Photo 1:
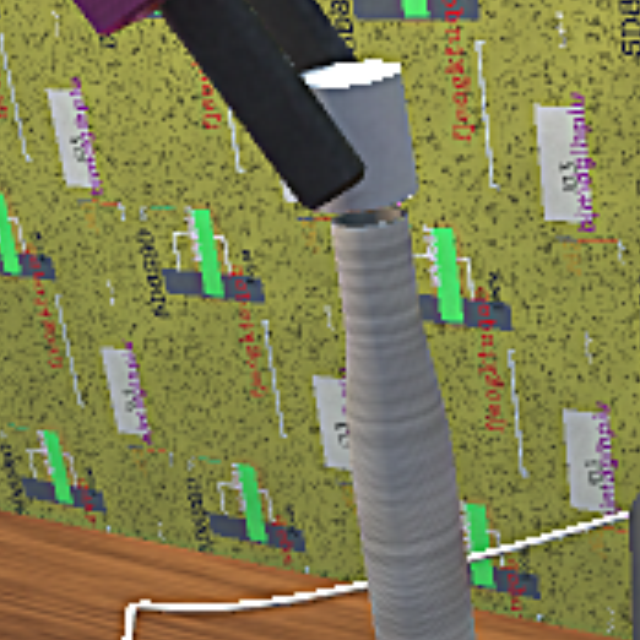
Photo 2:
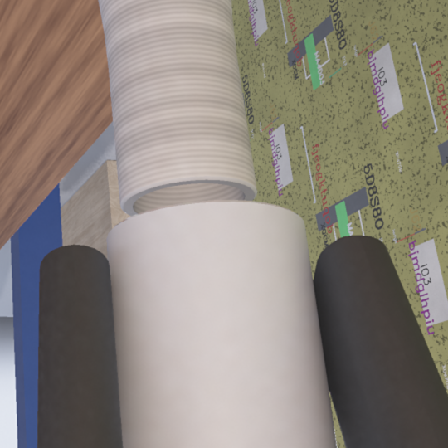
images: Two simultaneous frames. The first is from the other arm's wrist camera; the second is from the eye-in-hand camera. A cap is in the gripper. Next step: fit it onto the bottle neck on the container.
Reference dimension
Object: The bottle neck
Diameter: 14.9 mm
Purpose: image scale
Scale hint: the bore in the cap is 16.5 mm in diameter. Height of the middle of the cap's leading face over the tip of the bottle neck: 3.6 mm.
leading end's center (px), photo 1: [364, 196]
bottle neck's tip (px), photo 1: [369, 216]
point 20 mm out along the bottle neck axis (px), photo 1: [355, 113]
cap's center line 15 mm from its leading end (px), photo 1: [352, 120]
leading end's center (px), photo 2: [204, 232]
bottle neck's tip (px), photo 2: [188, 202]
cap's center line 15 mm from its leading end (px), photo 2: [218, 376]
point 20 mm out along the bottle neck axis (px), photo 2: [210, 392]
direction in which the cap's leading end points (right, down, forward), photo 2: [-0.03, -0.91, 0.41]
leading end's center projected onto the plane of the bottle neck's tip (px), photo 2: [200, 199]
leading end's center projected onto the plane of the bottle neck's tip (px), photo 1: [367, 214]

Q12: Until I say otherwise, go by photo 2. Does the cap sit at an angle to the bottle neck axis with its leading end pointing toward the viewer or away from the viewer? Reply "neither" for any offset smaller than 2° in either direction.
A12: neither

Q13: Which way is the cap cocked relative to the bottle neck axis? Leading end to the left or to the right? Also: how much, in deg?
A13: 1° right

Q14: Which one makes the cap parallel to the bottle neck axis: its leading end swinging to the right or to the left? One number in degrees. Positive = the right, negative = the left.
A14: -1
